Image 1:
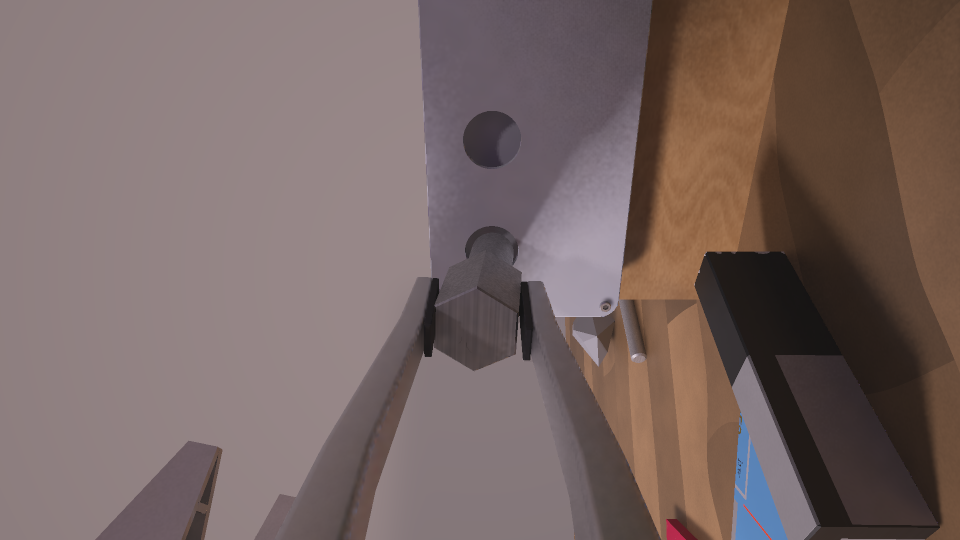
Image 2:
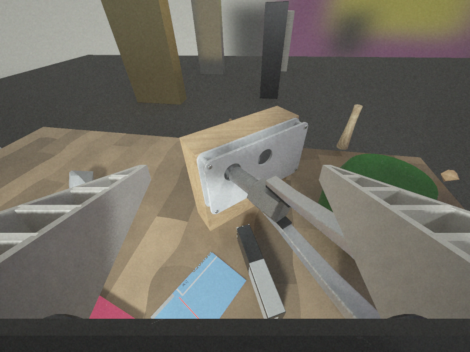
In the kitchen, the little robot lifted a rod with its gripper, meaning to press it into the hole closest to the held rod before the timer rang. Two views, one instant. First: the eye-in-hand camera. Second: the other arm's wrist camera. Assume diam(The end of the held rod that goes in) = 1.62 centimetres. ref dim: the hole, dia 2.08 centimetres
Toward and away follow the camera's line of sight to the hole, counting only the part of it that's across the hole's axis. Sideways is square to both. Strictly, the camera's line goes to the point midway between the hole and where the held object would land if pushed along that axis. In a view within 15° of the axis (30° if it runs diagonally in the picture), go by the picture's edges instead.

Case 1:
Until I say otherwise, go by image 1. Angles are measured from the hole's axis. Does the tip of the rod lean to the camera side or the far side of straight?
It leans to the far side, by 4°.

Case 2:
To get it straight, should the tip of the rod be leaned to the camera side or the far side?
Lean it 4° to the camera side.

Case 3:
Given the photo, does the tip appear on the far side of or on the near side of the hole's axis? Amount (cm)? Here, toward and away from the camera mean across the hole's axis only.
0.07 cm to the near side

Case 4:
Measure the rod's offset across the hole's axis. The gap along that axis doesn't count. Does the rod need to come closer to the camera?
No.

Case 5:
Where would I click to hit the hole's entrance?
[491, 251]

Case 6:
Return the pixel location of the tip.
[492, 251]

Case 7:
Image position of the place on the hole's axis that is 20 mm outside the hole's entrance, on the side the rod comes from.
[491, 273]

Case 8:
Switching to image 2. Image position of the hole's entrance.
[232, 172]

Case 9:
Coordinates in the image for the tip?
[234, 173]

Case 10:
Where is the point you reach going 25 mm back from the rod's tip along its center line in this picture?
[250, 185]

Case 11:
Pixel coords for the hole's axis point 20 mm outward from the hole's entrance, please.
[244, 183]

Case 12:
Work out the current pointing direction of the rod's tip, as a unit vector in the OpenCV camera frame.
[-0.60, -0.46, 0.65]

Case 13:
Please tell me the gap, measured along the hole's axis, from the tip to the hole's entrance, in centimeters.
0.19

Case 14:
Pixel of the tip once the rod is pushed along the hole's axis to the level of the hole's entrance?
[233, 172]

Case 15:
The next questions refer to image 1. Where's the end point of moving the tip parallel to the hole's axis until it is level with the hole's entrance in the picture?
[492, 249]
